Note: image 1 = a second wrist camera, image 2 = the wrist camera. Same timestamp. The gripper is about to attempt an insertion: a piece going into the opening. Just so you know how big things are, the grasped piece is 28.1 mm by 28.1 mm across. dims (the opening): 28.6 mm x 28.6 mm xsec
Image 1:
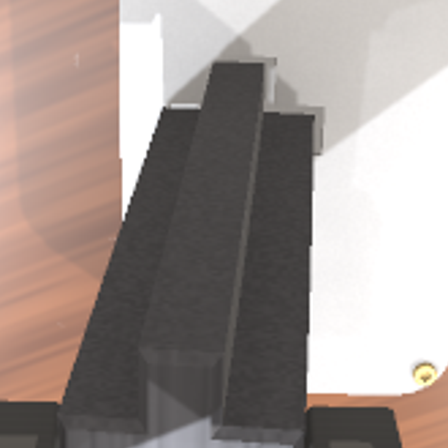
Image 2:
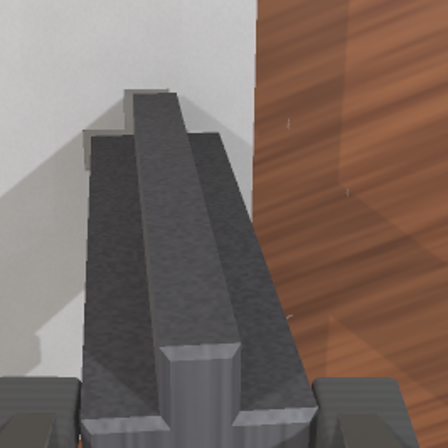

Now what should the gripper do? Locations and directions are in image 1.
Tilt the piece's tail end 5° right, pivoting on its leading end. Shift the piece 1.8 mm right. Then push it straight in.
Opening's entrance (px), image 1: (247,129)
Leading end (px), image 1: (237,132)
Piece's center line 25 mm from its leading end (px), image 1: (228,184)
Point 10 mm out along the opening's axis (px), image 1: (249,148)
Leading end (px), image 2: (155,152)
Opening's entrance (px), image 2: (147,150)
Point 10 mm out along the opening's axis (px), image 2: (145,166)
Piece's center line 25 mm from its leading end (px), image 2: (162,195)
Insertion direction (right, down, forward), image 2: [0.01, -0.39, 0.92]
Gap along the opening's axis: 1.4 mm
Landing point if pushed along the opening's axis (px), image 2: (155,150)
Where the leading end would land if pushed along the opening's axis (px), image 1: (237,129)

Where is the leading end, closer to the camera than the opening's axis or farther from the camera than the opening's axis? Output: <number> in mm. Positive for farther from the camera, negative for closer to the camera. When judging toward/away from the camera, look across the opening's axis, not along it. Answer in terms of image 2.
-0.3

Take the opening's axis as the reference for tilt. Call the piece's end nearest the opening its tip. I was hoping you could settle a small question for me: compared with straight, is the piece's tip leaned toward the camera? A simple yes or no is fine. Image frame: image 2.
No

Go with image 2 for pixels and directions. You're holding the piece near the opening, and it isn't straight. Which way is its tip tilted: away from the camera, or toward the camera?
away
